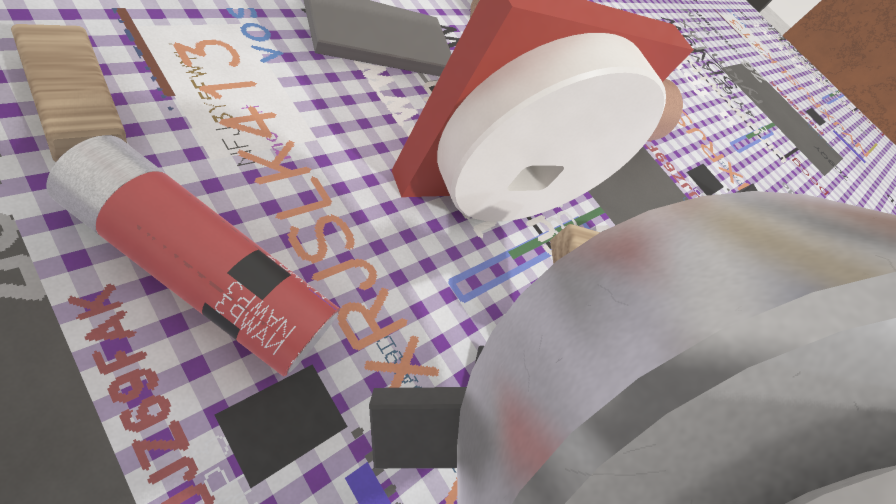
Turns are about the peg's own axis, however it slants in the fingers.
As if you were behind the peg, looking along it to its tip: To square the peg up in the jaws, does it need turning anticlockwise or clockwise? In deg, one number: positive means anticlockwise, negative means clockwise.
25.8

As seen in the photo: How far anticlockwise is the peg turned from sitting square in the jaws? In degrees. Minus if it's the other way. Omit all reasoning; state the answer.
-25.8
